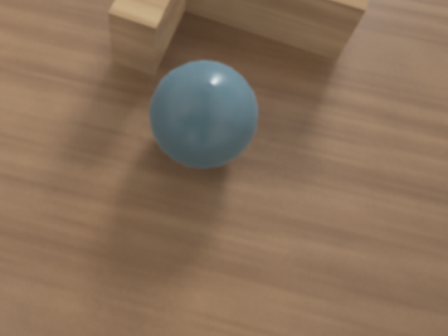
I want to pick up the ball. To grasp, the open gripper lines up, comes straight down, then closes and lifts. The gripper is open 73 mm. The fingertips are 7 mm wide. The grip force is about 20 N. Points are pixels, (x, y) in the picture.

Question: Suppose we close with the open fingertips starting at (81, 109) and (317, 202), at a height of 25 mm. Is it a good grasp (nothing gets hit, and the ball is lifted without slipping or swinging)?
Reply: No.
